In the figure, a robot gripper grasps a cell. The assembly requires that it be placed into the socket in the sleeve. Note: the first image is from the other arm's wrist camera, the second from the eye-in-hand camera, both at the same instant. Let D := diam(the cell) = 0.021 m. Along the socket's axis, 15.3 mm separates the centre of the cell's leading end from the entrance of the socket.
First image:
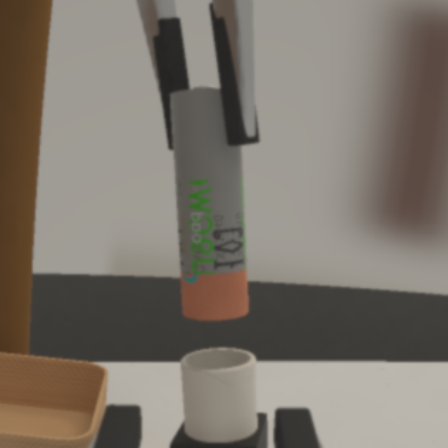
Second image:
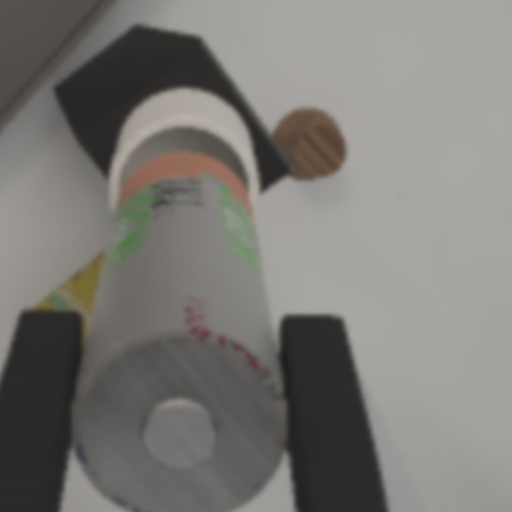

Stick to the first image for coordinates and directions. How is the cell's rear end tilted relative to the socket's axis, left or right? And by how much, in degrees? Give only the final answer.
0.0 degrees
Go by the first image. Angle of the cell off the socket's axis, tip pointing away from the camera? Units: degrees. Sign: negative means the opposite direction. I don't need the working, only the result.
-0.1
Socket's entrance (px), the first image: (217, 358)
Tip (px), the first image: (215, 313)
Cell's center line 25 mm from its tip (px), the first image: (211, 235)
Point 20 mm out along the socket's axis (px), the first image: (215, 298)
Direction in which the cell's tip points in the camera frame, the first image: [0.05, 0.94, 0.33]
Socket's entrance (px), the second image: (183, 191)
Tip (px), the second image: (183, 219)
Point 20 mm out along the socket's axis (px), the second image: (183, 227)
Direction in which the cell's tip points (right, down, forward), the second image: [0.02, -0.33, 0.94]
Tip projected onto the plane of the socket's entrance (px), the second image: (184, 192)
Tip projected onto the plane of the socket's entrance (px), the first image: (217, 358)
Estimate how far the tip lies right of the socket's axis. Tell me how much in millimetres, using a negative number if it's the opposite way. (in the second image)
0.1
